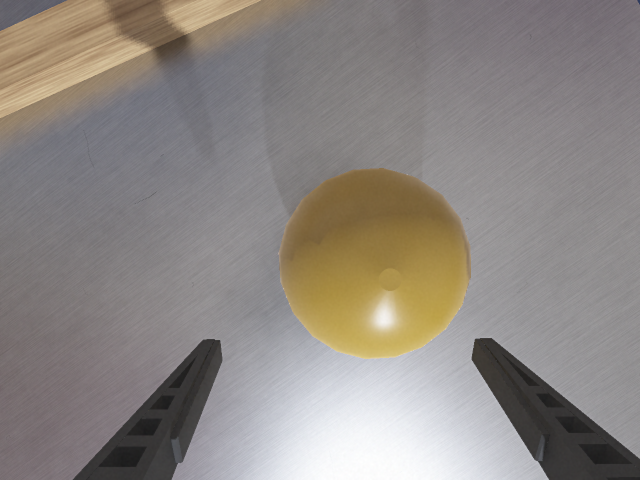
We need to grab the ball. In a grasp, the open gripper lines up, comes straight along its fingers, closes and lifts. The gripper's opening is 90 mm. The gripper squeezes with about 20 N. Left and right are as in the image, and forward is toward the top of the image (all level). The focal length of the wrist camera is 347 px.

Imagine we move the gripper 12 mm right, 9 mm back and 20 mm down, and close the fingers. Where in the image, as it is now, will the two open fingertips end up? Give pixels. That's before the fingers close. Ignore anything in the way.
(263, 351) and (479, 350)

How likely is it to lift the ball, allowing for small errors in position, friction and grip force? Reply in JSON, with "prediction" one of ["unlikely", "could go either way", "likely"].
{"prediction": "unlikely"}

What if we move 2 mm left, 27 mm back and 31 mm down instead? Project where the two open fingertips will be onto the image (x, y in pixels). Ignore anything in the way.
(239, 379) and (436, 378)

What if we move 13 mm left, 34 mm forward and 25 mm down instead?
(205, 248) and (418, 247)
